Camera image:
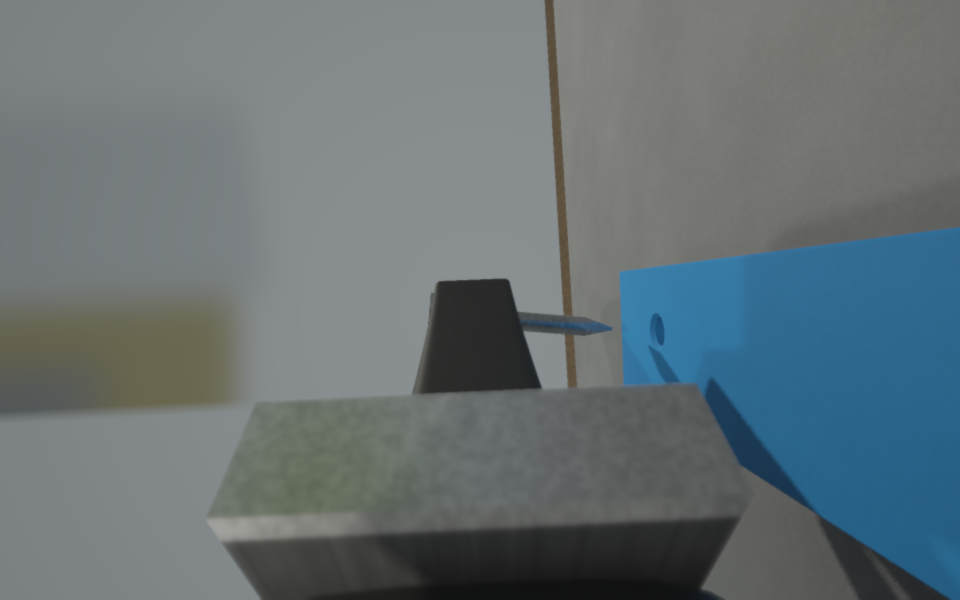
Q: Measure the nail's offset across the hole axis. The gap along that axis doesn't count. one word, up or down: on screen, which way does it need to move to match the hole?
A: down

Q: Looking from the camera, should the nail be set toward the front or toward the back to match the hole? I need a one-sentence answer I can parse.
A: It should be set toward the front.

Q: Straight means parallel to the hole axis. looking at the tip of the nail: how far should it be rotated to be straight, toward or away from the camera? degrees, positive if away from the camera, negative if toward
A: -5.8°

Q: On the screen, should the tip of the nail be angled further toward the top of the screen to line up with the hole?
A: Yes

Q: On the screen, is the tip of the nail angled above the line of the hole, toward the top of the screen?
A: No
